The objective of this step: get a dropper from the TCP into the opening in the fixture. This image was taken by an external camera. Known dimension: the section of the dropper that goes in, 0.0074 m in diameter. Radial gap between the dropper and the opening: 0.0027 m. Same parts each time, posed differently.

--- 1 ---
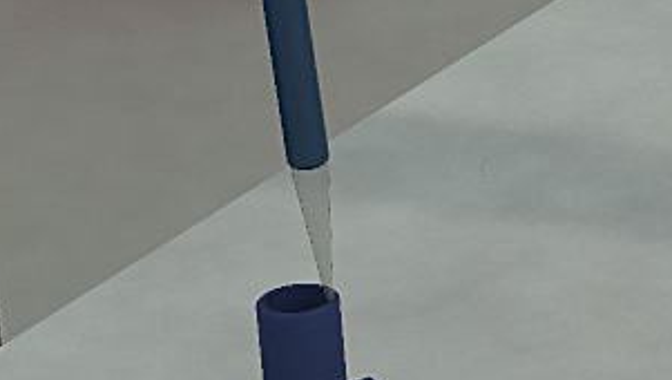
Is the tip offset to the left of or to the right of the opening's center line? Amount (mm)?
6.1 mm right
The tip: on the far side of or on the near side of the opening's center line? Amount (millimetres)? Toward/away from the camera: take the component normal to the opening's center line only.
1.4 mm to the near side
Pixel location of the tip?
(329, 298)
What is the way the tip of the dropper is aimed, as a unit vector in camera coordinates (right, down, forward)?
[0.10, 0.95, 0.29]

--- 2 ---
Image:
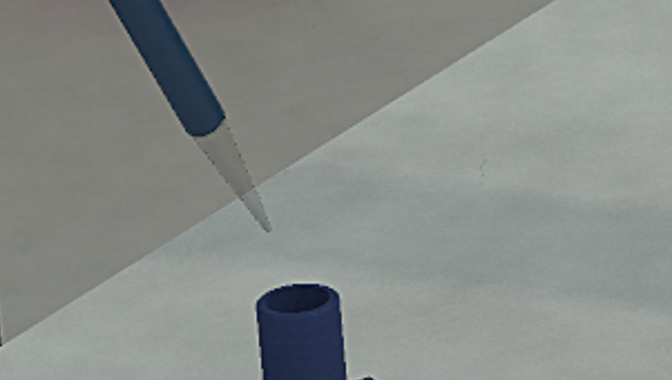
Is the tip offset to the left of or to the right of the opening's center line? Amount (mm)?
4.3 mm left
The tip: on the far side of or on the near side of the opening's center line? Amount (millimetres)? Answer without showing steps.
7.3 mm to the far side
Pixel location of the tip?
(268, 230)
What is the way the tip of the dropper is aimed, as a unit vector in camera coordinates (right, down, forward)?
[0.34, 0.76, 0.55]

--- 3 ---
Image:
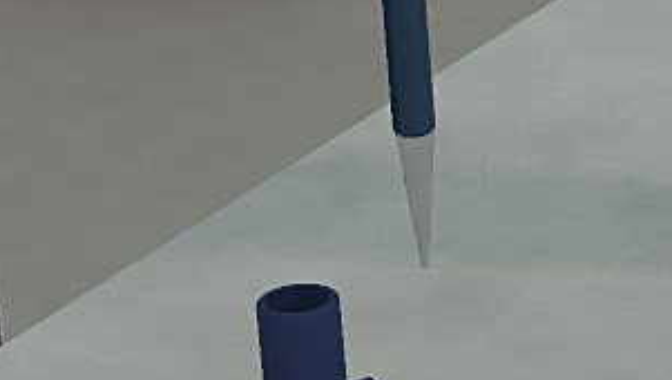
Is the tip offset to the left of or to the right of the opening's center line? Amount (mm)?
24.8 mm right
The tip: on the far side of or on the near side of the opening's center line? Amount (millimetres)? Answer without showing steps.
6.6 mm to the near side
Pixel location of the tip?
(425, 267)
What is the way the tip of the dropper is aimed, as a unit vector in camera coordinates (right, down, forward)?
[0.04, 0.95, 0.30]

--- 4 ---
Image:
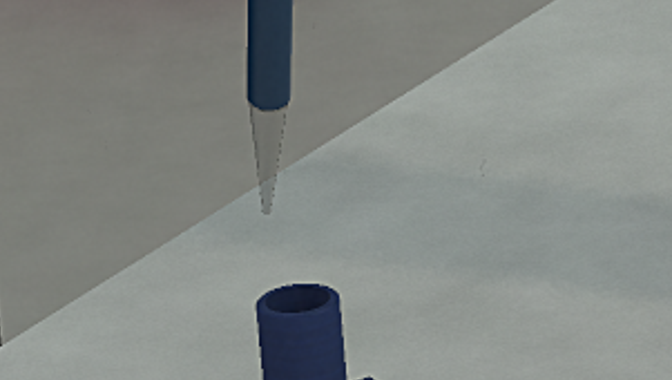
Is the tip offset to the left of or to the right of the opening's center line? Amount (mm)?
4.3 mm left
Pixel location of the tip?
(266, 212)
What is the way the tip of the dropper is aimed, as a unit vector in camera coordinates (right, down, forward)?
[-0.10, 0.80, 0.59]

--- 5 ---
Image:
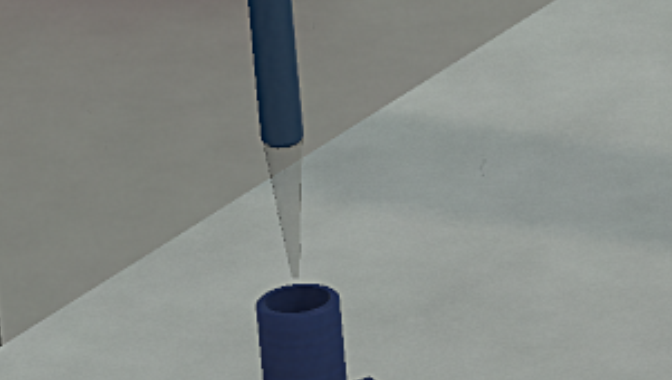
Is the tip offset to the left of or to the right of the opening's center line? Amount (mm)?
0.0 mm
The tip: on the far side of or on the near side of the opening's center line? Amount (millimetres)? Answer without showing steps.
0.0 mm
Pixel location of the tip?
(295, 276)
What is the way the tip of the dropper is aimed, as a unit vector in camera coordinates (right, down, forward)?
[0.04, 0.95, 0.30]

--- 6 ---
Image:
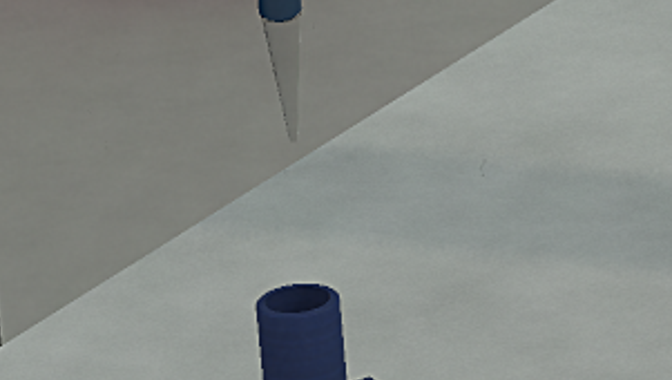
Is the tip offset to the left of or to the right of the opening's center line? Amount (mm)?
2.0 mm right
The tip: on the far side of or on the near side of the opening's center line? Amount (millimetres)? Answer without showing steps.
10.0 mm to the far side
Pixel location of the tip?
(293, 139)
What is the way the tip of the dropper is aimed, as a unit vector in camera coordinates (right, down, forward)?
[0.02, 0.89, 0.46]

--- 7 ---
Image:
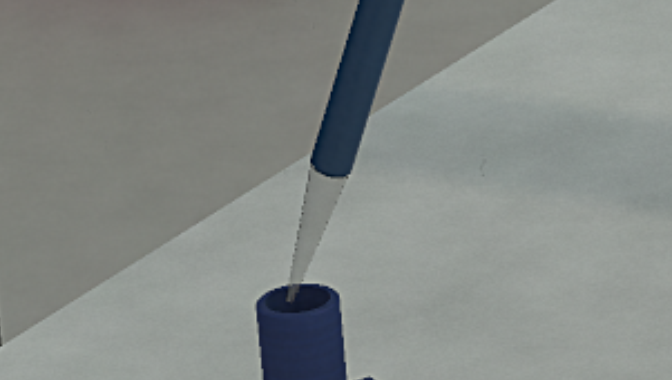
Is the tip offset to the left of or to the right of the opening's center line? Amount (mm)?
1.6 mm left
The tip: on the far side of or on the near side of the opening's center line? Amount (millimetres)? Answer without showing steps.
4.2 mm to the near side
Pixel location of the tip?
(289, 300)
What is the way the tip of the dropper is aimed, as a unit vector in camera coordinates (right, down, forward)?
[-0.31, 0.92, 0.26]

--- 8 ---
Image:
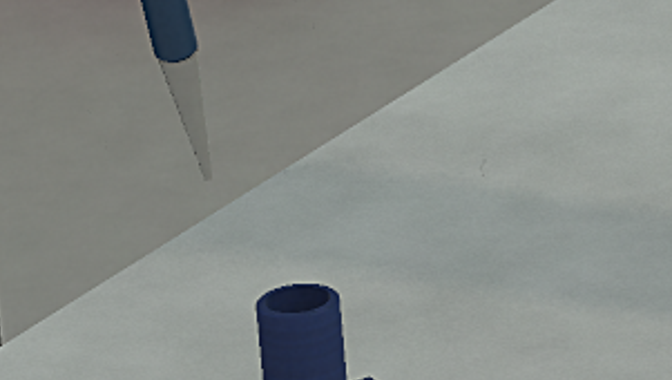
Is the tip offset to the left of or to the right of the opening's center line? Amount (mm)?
14.5 mm left
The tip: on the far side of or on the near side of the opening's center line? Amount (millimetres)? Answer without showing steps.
4.7 mm to the near side
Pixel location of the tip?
(208, 178)
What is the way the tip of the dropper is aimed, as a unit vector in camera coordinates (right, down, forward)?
[0.13, 0.87, 0.48]
